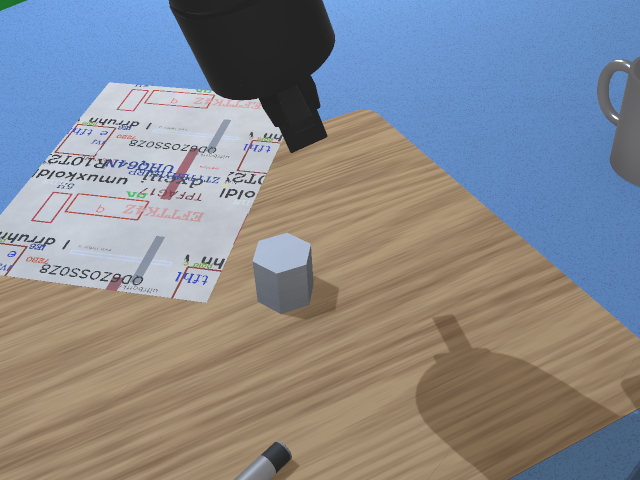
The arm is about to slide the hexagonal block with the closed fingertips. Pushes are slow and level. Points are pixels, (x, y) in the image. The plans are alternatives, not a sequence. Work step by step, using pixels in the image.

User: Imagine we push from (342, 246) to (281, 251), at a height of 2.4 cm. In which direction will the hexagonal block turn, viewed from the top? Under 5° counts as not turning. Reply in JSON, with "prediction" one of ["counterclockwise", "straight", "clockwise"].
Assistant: Center of mass: (283, 273)
Looking along the push, its line passes 2.0 cm right of the center of mass.
Pushing on the right turns it counterclockwise.
Answer: {"prediction": "counterclockwise"}

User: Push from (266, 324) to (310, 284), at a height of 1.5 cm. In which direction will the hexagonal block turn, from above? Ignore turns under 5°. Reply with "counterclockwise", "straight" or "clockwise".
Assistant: Center of mass: (283, 273)
Looking along the push, its line passes 2.0 cm right of the center of mass.
Pushing on the right turns it counterclockwise.
Answer: counterclockwise
